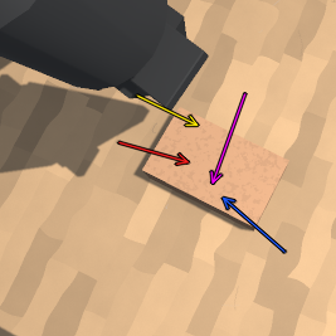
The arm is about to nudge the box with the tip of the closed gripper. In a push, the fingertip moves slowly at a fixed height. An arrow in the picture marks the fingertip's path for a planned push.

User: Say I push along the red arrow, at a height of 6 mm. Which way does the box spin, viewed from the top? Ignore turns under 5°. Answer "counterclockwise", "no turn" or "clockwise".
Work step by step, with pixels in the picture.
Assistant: The push goes from (118, 142) to (187, 161).
In the picture, it goes mostly right.
The center of mass is at (216, 169).
The push's line passes through the center of mass.
Pushing right, through the center of mass, slides it with almost no turn.
Answer: no turn
